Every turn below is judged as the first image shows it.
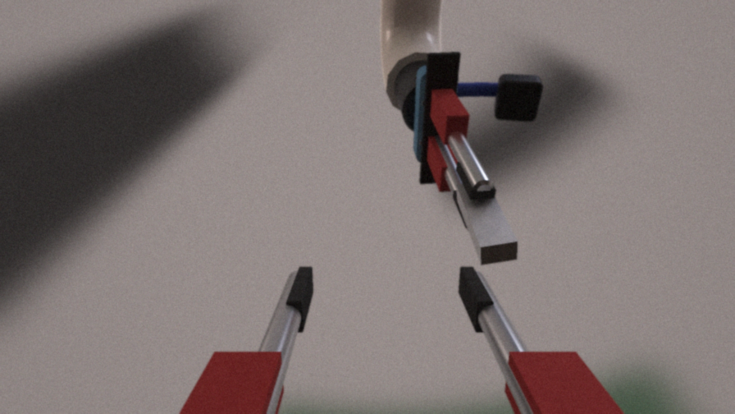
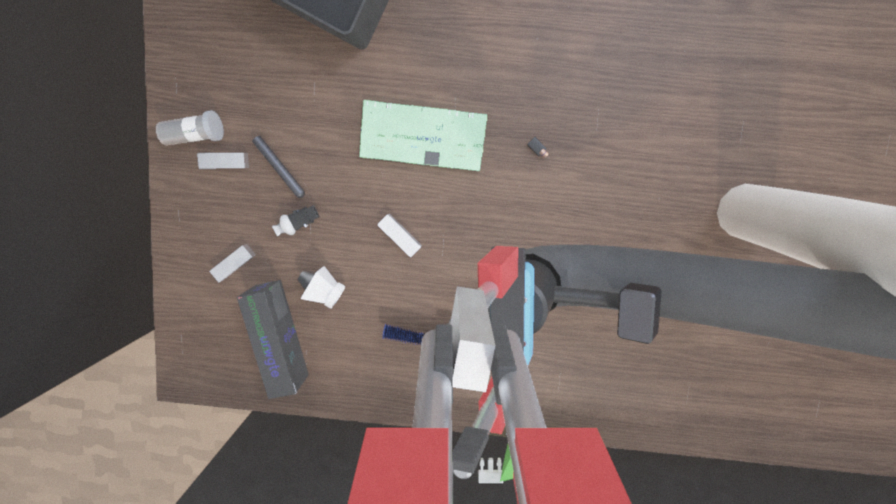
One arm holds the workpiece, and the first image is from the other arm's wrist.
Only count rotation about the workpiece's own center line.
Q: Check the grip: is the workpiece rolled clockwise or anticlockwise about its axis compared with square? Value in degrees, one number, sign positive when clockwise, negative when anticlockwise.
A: -10

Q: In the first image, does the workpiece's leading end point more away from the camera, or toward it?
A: toward

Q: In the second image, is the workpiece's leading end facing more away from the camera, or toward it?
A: away

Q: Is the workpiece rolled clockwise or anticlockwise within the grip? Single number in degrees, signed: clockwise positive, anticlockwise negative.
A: -10
